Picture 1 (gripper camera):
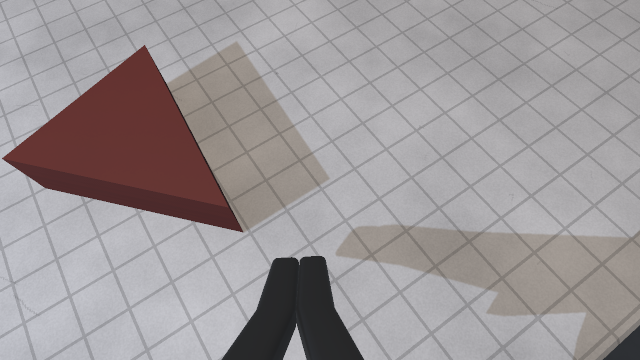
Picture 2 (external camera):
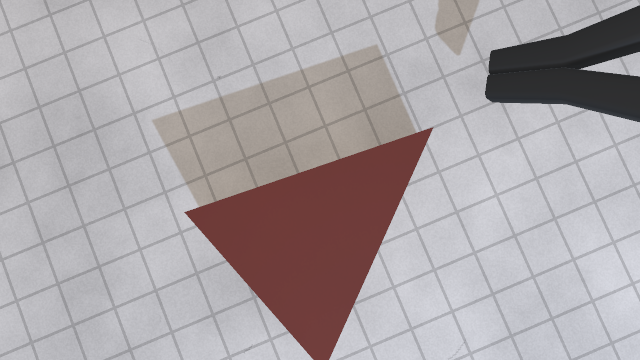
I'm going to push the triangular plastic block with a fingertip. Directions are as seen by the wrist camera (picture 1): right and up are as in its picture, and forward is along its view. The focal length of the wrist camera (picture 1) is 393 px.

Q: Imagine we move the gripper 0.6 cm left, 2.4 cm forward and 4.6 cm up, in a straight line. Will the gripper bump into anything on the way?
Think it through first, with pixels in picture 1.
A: Path of the gripper's tip: (299, 268) to (287, 142)
Height above the table: 1.8 cm to 1.8 cm
Nothing is in the way.
Answer: No
